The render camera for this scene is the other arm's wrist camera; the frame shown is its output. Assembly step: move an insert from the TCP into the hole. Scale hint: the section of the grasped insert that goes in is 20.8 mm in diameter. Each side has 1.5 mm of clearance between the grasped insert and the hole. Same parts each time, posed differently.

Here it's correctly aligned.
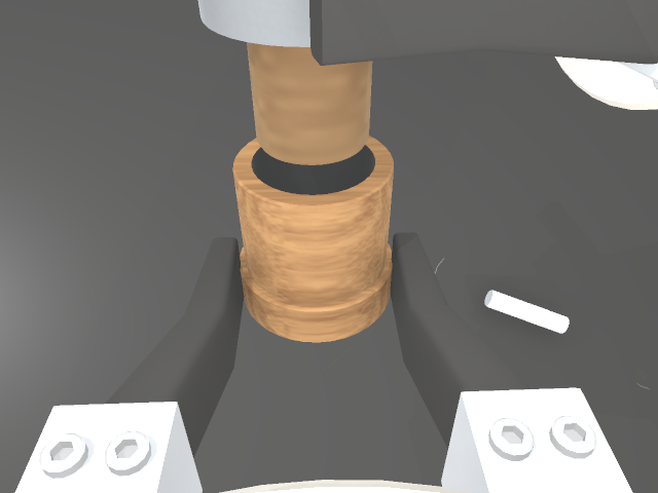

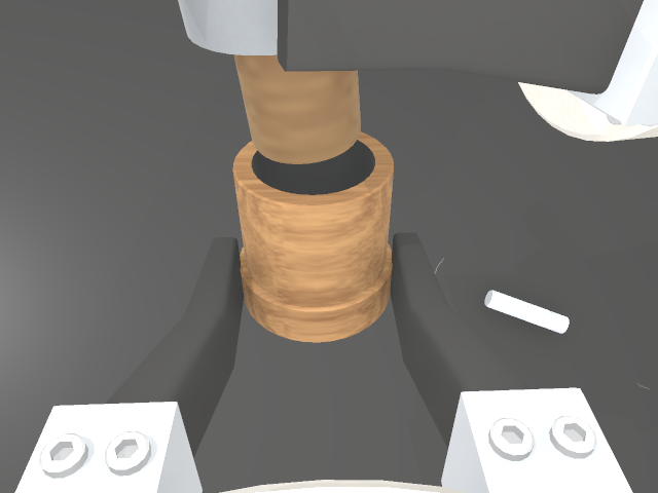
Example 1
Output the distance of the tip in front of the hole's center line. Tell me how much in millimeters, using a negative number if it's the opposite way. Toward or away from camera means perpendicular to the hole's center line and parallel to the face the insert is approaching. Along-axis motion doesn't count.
-2.8

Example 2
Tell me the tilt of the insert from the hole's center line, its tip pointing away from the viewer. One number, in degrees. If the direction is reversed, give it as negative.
1.6

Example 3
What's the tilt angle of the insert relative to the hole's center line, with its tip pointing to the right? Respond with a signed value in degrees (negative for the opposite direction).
5.1

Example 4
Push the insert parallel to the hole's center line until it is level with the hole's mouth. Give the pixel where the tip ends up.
[307, 153]

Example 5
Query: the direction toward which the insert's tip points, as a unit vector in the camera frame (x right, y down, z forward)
[0.09, 0.75, 0.66]

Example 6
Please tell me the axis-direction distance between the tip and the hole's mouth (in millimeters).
3.7 mm

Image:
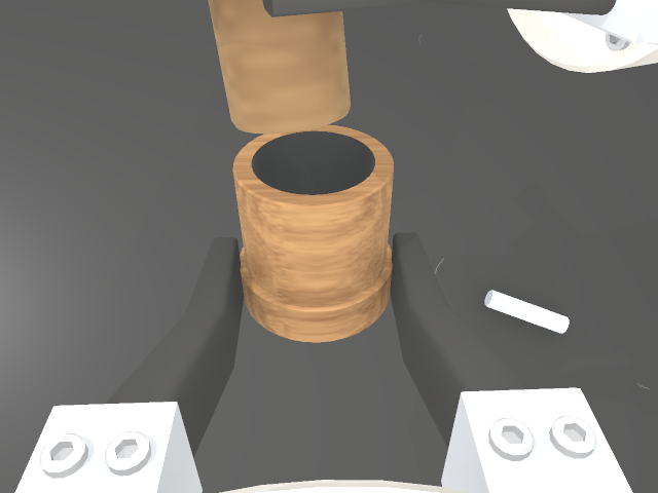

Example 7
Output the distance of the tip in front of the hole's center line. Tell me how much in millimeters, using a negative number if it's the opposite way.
3.1

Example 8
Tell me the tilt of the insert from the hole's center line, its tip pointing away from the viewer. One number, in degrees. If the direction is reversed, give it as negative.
-12.1

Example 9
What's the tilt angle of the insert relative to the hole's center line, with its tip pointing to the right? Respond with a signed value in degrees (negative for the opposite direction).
5.2

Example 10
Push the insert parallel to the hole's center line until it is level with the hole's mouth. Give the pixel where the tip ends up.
[294, 169]

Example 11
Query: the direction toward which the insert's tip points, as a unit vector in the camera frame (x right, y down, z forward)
[0.11, 0.88, 0.46]

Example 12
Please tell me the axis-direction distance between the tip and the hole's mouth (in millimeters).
10.6 mm

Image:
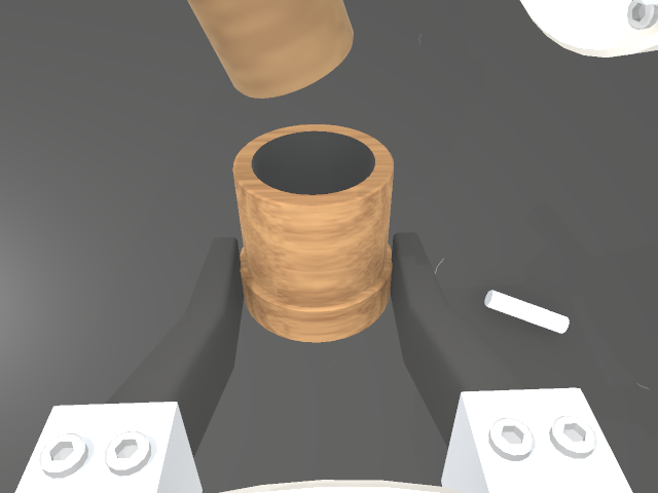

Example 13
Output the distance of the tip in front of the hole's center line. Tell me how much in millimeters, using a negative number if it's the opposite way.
4.4

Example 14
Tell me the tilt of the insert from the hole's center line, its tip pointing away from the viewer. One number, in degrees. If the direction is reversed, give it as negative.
5.1

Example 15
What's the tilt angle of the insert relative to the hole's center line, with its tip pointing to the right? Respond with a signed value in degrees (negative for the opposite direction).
20.2

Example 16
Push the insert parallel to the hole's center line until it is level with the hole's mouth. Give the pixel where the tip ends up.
[299, 172]

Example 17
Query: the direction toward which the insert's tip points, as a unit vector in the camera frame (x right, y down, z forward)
[0.35, 0.65, 0.67]

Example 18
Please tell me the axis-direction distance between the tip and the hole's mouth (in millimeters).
20.9 mm

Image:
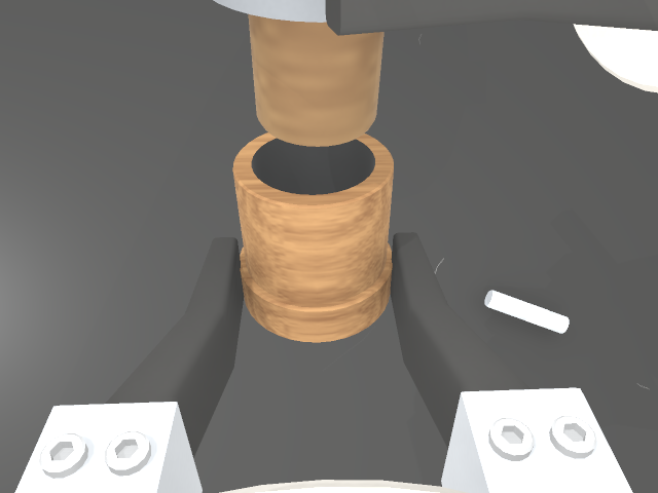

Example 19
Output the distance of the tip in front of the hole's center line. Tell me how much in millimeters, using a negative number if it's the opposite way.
3.0

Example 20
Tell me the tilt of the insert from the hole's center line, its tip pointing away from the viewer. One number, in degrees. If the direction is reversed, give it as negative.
4.3

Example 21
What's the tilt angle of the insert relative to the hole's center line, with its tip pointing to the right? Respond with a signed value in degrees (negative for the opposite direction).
-1.3

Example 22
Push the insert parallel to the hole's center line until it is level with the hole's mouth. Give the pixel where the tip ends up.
[317, 168]

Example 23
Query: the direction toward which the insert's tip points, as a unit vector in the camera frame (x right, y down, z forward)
[-0.02, 0.72, 0.69]

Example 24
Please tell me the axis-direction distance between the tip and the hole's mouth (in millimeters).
10.8 mm

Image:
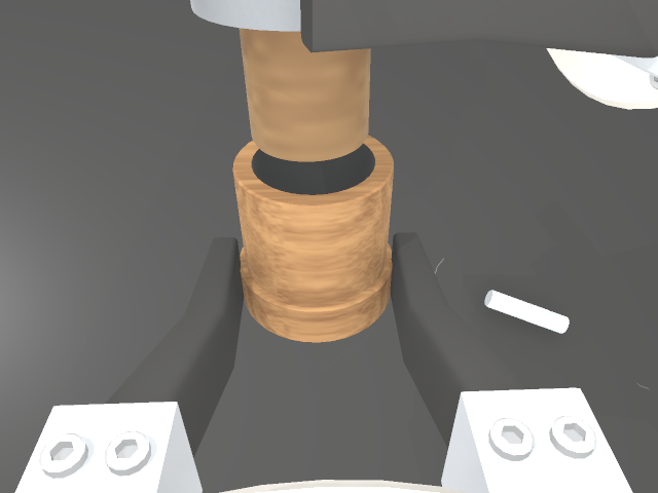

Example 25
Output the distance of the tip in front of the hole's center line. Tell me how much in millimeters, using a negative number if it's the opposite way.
3.1

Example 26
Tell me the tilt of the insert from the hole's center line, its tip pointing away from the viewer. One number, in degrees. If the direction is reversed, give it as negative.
-2.5

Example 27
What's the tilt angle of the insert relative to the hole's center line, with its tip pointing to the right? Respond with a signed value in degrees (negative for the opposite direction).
0.6

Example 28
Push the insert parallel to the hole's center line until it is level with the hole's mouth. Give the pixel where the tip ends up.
[311, 168]

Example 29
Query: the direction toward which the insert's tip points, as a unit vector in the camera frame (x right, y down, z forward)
[0.02, 0.80, 0.60]

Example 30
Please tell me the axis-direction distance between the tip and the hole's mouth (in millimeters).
6.9 mm

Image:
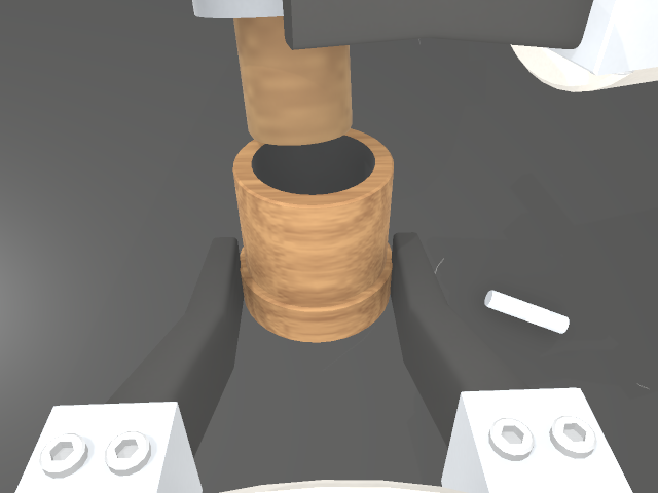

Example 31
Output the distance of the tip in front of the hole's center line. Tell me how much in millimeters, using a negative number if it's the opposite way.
-8.2

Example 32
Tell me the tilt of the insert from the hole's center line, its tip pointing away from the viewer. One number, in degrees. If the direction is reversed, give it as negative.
-11.5

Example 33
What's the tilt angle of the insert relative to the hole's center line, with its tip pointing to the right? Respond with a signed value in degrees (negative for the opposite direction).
2.5

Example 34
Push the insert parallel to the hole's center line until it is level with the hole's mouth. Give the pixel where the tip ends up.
[301, 139]

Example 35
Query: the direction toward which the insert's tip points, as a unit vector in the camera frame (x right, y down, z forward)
[0.06, 0.88, 0.47]

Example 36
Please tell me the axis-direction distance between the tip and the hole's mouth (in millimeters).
2.2 mm

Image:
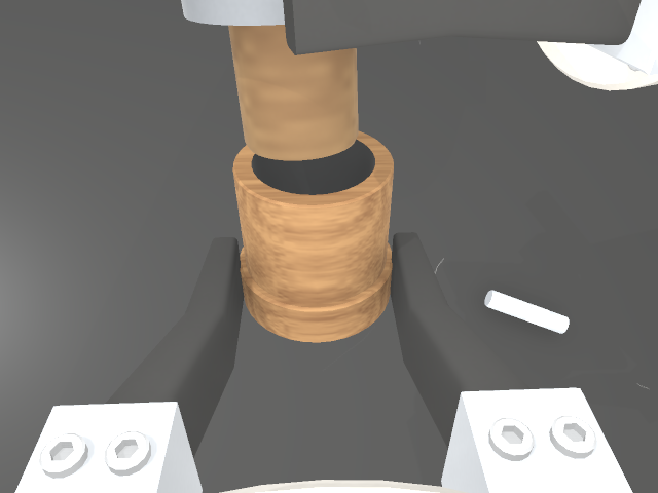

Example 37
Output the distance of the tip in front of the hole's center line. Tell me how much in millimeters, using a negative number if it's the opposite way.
1.2

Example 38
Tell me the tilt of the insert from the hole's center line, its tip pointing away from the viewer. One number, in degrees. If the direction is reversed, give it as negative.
-8.0

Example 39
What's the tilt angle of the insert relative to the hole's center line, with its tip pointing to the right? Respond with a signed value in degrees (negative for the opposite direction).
2.3

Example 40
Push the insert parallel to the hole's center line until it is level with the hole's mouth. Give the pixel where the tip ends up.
[303, 163]

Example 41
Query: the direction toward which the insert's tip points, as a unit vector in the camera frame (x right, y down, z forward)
[0.05, 0.85, 0.53]

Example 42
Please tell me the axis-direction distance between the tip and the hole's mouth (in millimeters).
5.1 mm
